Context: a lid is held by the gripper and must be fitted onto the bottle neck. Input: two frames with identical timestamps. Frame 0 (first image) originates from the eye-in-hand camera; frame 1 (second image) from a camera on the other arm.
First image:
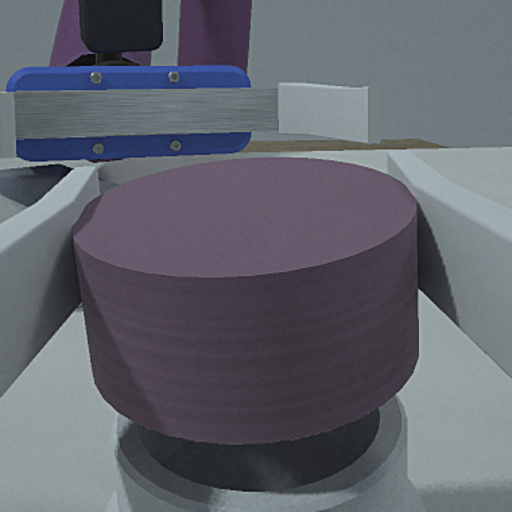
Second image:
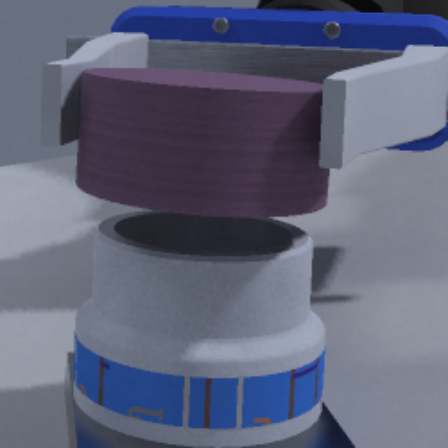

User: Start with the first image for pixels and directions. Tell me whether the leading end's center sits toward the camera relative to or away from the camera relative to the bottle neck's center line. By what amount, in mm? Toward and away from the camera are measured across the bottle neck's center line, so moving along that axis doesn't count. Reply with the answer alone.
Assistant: 5.1 mm away
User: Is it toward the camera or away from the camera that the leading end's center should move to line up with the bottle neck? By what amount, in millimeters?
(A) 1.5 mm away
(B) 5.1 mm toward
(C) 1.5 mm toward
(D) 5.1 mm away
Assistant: B
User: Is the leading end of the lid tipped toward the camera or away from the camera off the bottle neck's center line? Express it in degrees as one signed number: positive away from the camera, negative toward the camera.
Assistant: 1
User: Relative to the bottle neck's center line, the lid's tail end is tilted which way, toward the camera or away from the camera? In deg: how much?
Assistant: 1 degree toward
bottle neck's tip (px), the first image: [257, 409]
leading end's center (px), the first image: [253, 342]
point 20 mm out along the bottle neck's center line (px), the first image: [252, 301]
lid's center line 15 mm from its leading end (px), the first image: [247, 262]
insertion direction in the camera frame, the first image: [0.05, 0.97, 0.24]
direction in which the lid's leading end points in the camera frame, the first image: [0.08, 0.96, 0.26]
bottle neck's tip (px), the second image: [202, 230]
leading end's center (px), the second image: [200, 191]
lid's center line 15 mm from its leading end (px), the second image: [204, 125]
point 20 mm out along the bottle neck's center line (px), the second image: [206, 144]
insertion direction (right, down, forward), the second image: [-0.03, 1.00, 0.09]
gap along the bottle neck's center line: 9.9 mm
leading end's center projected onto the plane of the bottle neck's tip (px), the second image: [198, 235]
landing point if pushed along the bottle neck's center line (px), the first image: [256, 392]
